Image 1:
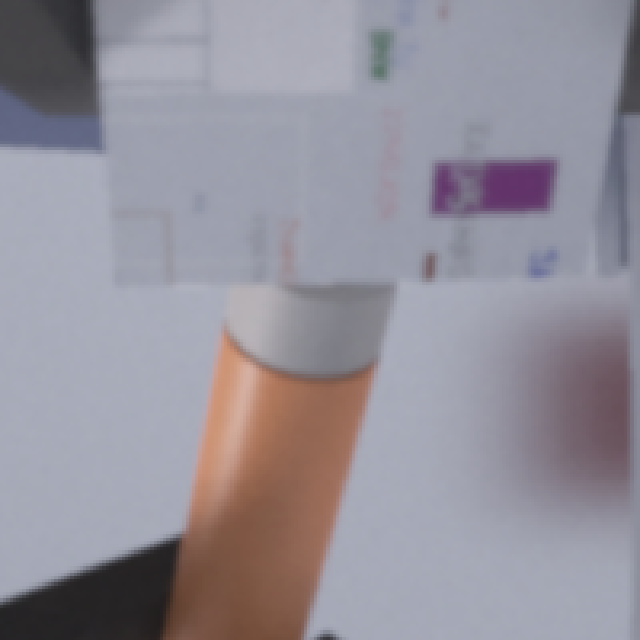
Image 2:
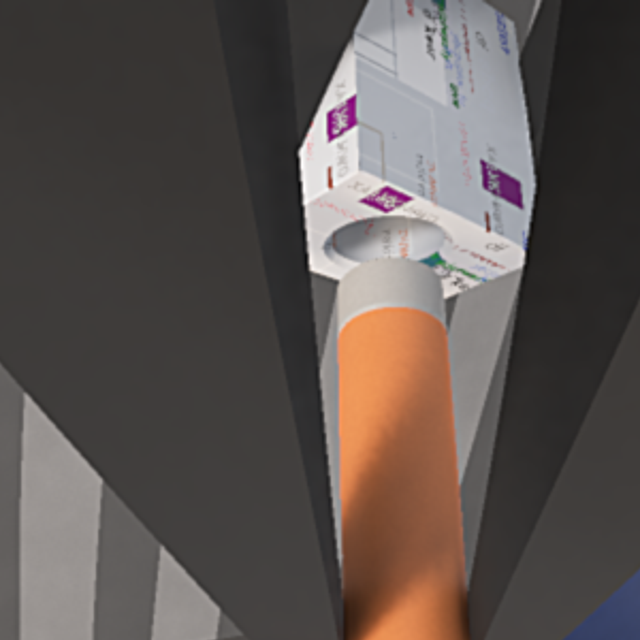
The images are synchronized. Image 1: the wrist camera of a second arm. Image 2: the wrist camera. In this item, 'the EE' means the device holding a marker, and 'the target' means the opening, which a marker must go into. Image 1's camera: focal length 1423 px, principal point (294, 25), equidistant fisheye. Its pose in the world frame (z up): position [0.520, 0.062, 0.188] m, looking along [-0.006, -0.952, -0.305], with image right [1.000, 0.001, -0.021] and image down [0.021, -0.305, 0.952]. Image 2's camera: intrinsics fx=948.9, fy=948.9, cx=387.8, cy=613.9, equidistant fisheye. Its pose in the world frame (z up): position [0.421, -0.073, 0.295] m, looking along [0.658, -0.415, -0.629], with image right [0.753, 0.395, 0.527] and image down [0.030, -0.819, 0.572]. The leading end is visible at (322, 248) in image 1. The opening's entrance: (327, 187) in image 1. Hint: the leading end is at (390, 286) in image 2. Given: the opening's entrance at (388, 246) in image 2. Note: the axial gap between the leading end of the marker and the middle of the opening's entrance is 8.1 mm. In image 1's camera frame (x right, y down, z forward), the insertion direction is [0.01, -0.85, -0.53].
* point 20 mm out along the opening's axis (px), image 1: (322, 324)
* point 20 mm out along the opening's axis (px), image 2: (393, 350)
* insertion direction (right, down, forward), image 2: [-0.04, -0.99, 0.09]
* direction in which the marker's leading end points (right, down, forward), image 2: [-0.04, -0.94, 0.33]
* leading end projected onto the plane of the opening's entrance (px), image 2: (388, 245)
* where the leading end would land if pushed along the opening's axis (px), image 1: (324, 189)

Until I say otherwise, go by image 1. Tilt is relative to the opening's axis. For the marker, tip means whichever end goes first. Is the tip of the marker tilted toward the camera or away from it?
away

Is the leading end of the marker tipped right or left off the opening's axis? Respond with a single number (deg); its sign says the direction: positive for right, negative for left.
9

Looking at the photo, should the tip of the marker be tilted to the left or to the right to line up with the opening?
To the left.
